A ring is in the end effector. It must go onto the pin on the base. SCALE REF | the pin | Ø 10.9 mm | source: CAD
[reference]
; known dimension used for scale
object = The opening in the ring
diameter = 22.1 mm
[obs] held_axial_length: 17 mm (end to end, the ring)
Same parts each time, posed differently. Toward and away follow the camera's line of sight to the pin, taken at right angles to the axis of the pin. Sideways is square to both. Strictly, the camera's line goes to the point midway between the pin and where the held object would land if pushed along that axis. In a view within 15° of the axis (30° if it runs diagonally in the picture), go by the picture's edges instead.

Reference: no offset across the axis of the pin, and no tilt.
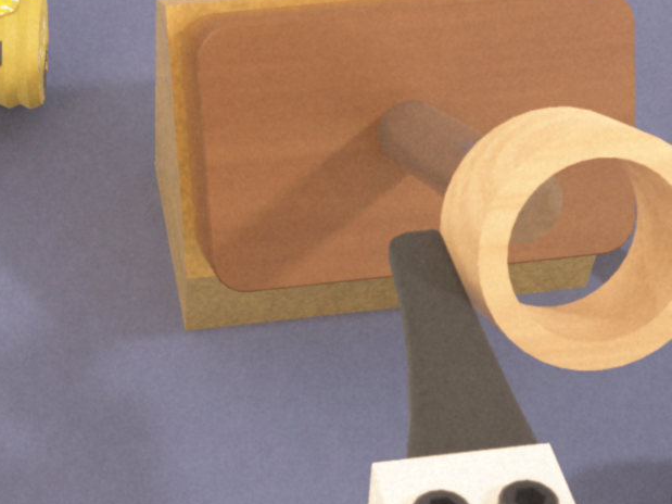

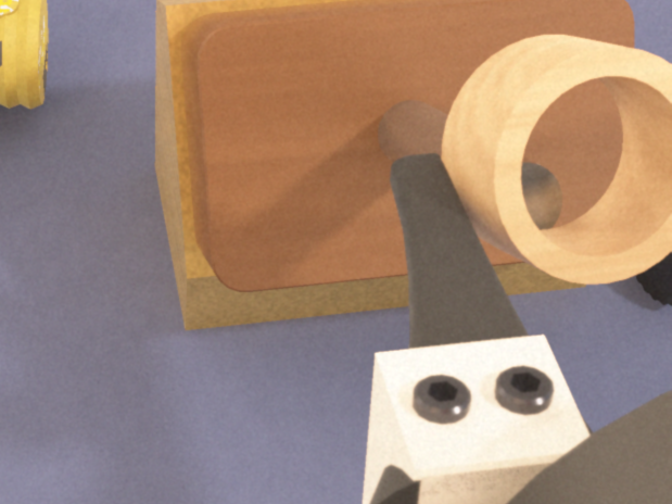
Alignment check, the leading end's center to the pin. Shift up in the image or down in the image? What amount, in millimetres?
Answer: Down, 8 mm
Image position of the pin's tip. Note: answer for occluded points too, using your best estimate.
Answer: [522, 203]
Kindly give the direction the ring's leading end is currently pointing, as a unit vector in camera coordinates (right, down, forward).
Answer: [-0.23, -0.25, 0.94]

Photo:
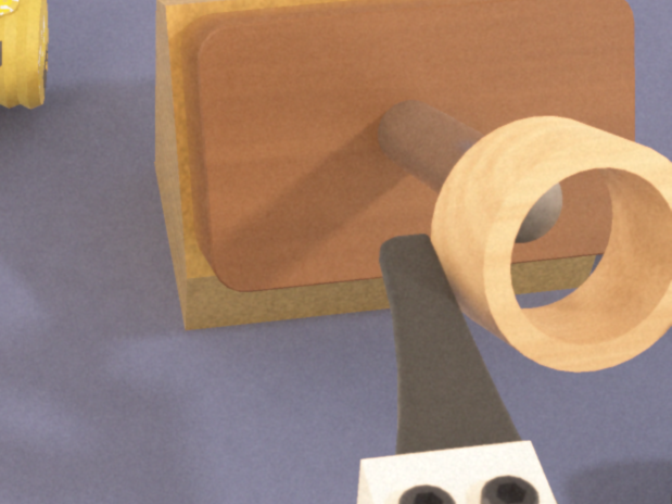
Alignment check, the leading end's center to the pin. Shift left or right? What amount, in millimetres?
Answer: 0 mm
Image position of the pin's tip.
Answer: [522, 203]
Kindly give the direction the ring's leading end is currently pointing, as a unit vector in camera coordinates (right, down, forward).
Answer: [-0.23, -0.28, 0.93]

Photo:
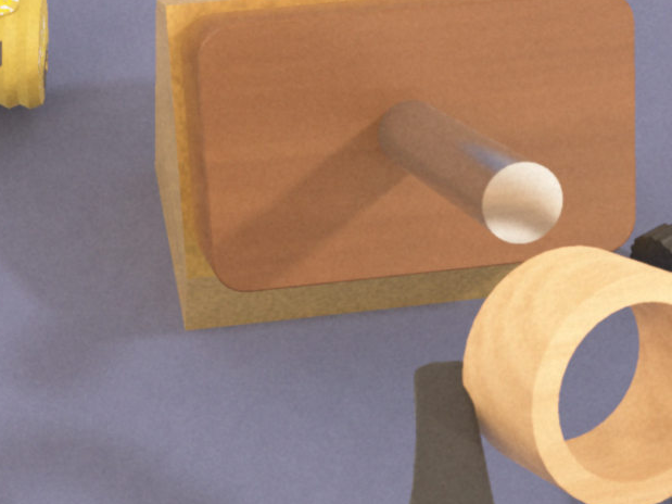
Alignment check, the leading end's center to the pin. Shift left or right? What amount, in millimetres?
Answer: Left, 2 mm
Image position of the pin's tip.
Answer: [522, 203]
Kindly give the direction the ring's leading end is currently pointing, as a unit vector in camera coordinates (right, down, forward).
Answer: [-0.32, -0.23, 0.92]
